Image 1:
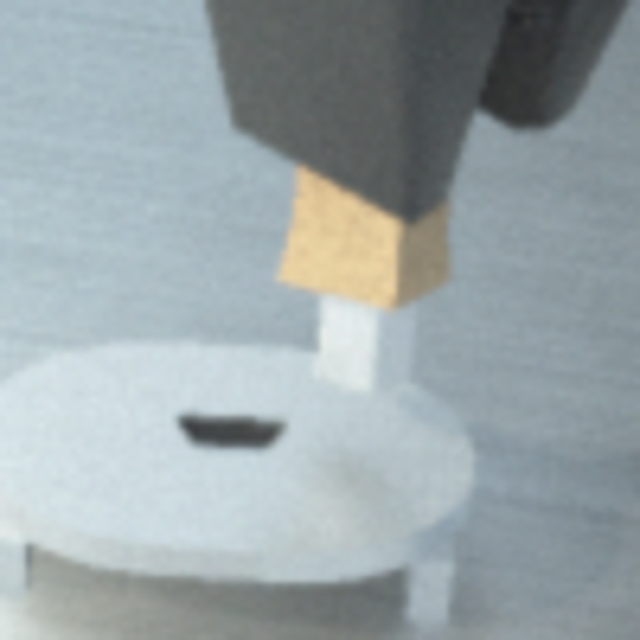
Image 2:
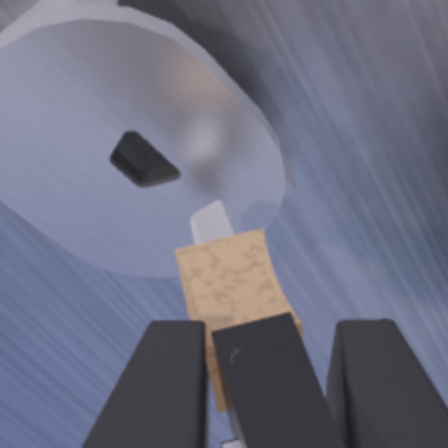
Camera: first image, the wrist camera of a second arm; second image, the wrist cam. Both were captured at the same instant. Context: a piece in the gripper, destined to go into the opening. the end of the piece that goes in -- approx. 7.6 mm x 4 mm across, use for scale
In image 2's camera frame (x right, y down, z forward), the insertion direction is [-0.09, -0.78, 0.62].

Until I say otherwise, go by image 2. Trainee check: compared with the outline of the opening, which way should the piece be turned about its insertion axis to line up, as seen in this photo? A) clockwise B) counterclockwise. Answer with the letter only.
B
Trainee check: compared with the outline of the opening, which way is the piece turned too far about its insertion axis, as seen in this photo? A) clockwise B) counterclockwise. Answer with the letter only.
A
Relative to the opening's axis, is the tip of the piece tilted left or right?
left
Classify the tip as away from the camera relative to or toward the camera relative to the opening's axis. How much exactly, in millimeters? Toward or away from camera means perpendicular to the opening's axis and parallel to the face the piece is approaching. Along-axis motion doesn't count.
6 mm away
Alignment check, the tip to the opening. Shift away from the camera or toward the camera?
toward
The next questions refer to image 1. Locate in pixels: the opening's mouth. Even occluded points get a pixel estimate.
[231, 433]
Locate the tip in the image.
[355, 379]
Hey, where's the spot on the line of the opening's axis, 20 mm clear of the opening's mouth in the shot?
[248, 203]
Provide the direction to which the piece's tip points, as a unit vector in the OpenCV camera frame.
[-0.08, 0.91, 0.40]
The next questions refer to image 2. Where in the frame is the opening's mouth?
[141, 163]
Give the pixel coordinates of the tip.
[209, 227]
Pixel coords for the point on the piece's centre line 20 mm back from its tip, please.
[251, 349]
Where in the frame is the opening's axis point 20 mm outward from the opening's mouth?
[145, 296]
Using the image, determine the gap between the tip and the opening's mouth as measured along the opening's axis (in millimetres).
4
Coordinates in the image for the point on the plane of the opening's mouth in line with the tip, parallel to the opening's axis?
[206, 202]
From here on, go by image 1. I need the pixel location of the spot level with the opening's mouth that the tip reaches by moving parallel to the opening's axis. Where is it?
[350, 427]
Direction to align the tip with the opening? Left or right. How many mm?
9 mm left
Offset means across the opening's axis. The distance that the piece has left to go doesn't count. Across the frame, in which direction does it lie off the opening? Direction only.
right
